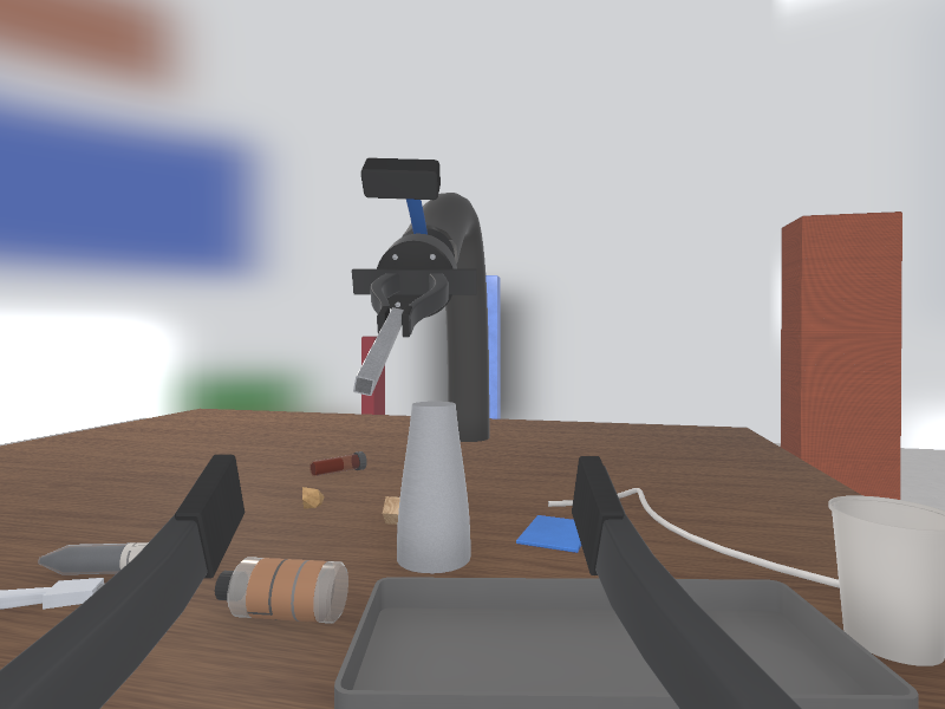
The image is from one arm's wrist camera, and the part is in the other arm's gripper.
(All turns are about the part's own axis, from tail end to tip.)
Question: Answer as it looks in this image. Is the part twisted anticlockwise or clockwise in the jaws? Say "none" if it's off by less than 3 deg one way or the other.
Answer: Clockwise

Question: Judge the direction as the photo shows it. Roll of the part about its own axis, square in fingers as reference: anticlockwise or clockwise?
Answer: Clockwise
